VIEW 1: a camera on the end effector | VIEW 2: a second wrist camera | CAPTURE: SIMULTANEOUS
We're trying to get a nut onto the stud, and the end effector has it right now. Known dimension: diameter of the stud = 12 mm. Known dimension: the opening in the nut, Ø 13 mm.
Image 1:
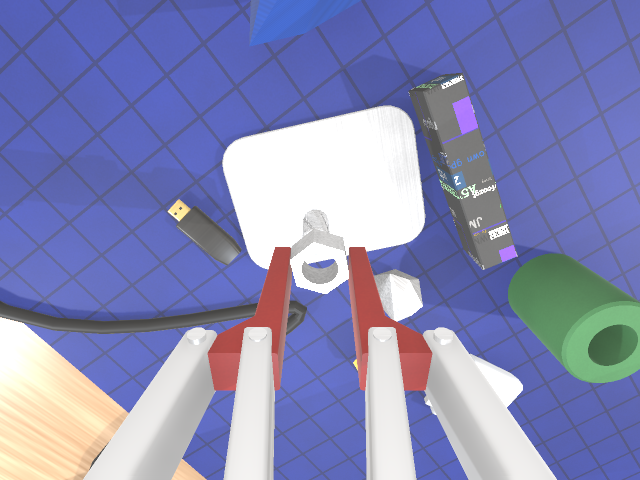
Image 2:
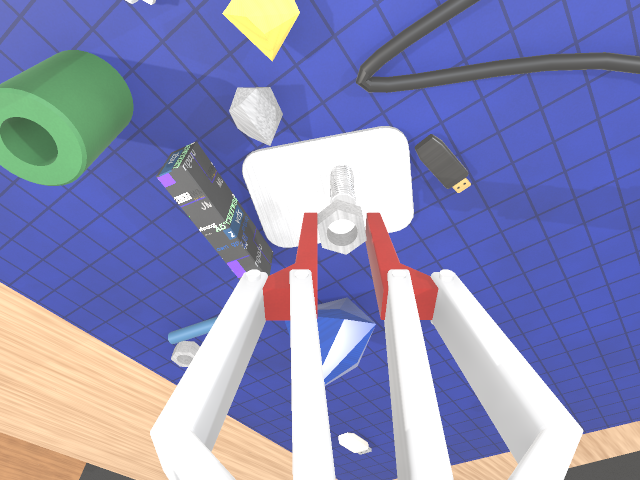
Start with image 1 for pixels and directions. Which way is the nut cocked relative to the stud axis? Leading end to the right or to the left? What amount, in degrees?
Right, 1.6°
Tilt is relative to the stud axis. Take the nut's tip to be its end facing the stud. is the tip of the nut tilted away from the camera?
no
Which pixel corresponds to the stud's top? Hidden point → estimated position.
(316, 241)
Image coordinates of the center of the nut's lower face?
(320, 254)
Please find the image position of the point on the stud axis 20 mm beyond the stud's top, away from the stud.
(317, 262)
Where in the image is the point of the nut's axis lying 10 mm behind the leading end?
(320, 268)
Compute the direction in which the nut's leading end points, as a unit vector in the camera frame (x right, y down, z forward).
[0.00, -0.49, 0.87]
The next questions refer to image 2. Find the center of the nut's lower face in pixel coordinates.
(341, 221)
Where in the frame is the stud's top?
(343, 204)
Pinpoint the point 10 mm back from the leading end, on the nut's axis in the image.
(342, 232)
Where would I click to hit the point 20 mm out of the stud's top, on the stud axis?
(344, 231)
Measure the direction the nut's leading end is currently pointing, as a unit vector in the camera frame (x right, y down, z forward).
[0.00, -0.52, 0.85]
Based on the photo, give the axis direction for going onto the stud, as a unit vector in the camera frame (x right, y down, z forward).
[0.02, -0.64, 0.77]
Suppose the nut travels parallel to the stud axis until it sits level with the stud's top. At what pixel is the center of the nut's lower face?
(340, 204)
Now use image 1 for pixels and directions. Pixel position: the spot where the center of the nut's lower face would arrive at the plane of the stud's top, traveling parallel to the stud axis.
(319, 241)
